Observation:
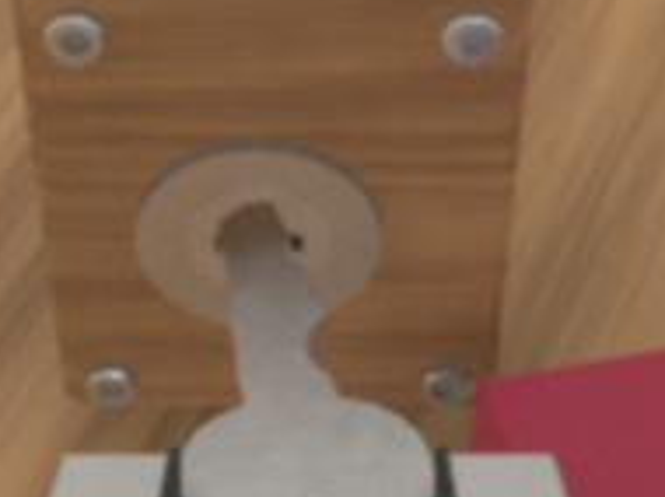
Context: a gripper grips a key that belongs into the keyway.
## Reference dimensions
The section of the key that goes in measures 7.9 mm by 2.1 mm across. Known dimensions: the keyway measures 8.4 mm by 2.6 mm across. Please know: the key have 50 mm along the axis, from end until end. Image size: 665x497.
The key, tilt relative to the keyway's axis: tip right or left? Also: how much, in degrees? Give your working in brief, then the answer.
Tip at (259, 211)
30 mm back along its center line: (293, 408)
If it were straight, that would be at (253, 468)
The difference has a component of 37.5 px right
At about 12.41 px/mm, that's 37.5 / 12.41 = 3.0 mm
Its tail end leans asin(3.0 / 30) = 6° that way, so its tip points left
So: left, 6 degrees
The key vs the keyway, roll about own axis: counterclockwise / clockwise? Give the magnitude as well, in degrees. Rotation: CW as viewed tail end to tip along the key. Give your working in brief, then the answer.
Across its tip, its midline runs from (246, 212) to (272, 210)
Matched to the keyway, that would run from (246, 212) to (272, 210)
So it's rolled about 0°
So: 0 degrees
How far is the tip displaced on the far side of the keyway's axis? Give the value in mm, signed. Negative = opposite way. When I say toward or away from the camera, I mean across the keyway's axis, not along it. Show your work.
Tip at (259, 211), keyway at (258, 243)
Gap along the axis ≈ 7.6 mm
Pushed straight in, it lands at (260, 154)
Its miss has a component of 88.3 px towards the camera
Scale that way ≈ 7.68 px/mm
Offset = 88.3 / 7.68 = 11.5 mm
So: -11.5
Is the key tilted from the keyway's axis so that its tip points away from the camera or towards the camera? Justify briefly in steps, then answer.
Tip at (259, 211)
30 mm back along its center line: (293, 408)
If it were straight, that would be at (253, 468)
The difference has a component of 52.1 px towards the camera
At about 7.98 px/mm, that's 52.1 / 7.98 = 6.5 mm
Its tail end leans asin(6.5 / 30) = 13° that way, so its tip points away from the camera
So: away
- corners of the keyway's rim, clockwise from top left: (215, 233), (301, 233), (302, 252), (215, 252)
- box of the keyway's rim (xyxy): [215, 233, 302, 252]
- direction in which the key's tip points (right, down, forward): [-0.11, -0.61, 0.79]
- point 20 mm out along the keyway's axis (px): (255, 398)
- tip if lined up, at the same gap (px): (257, 299)
